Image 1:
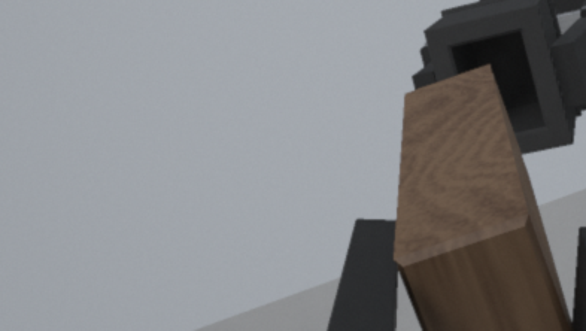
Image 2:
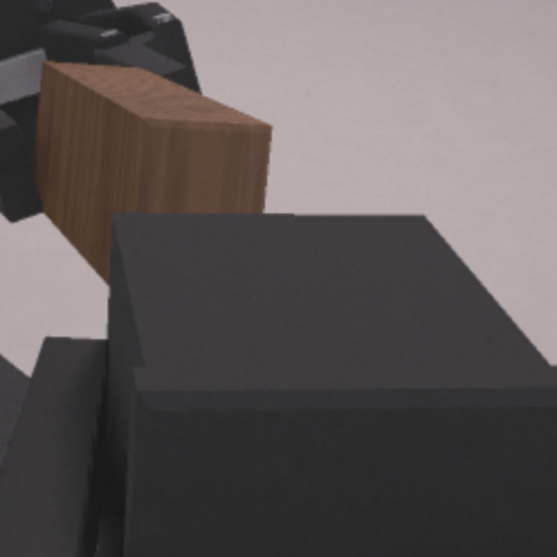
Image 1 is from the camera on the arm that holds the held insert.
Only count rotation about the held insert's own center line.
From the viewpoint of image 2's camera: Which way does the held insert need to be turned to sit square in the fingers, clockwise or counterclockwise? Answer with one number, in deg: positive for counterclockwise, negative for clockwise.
22
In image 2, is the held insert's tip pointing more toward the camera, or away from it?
Toward
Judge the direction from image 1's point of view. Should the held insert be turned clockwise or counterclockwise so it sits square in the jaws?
Clockwise
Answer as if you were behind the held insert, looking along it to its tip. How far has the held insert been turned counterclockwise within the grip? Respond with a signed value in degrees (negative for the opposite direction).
22
